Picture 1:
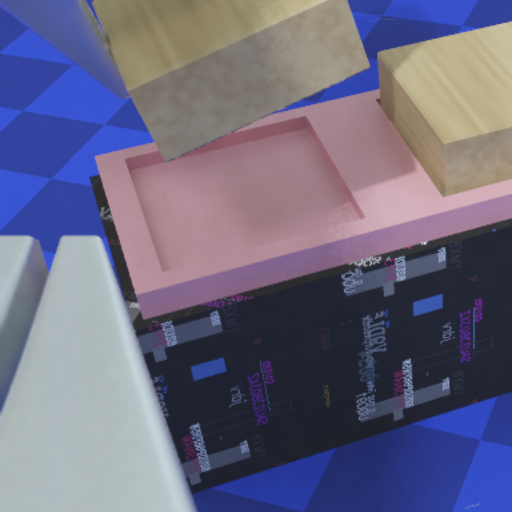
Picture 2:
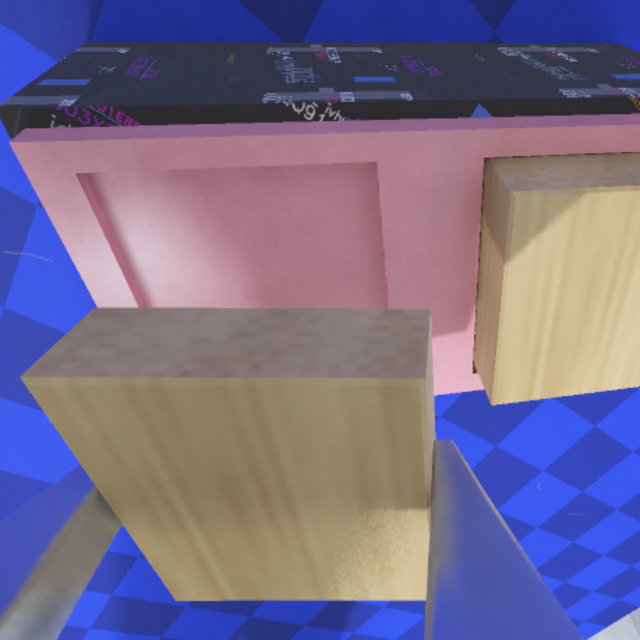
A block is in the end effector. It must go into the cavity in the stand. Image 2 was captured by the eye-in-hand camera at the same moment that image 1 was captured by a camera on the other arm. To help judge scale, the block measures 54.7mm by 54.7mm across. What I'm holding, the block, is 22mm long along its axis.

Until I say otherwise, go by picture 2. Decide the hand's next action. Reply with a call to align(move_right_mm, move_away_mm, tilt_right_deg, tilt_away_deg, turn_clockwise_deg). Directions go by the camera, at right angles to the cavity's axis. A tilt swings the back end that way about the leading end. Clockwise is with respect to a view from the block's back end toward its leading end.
align(-6.4, -6.3, 13, 1, 1)
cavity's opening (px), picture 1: (240, 187)
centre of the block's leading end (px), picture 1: (242, 70)
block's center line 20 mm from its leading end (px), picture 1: (211, 2)
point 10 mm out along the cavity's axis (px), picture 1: (235, 158)
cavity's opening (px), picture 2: (269, 300)
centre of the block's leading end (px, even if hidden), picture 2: (300, 434)
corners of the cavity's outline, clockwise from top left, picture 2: (75, 173), (377, 161), (395, 382), (185, 406)
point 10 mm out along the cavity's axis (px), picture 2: (268, 322)
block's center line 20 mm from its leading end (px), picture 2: (275, 507)
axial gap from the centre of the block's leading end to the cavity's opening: 40.9 mm
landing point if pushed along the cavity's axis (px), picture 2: (296, 326)
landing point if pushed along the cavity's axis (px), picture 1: (263, 197)
